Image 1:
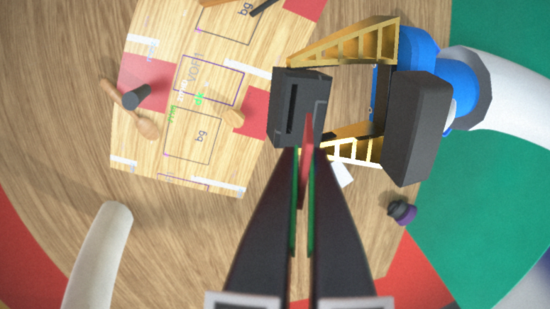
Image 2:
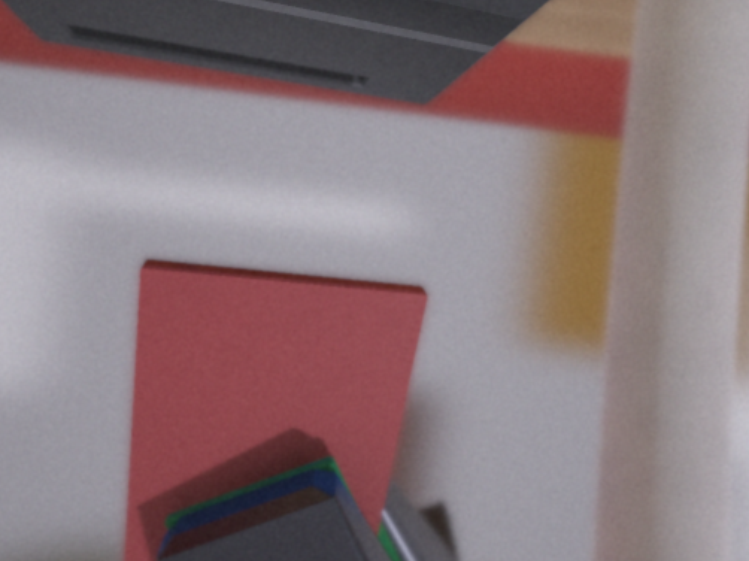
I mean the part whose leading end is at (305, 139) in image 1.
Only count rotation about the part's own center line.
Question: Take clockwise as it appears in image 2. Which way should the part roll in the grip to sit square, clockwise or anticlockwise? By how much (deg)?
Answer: 6° clockwise
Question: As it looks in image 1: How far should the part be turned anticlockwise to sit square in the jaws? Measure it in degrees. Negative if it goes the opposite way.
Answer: 6
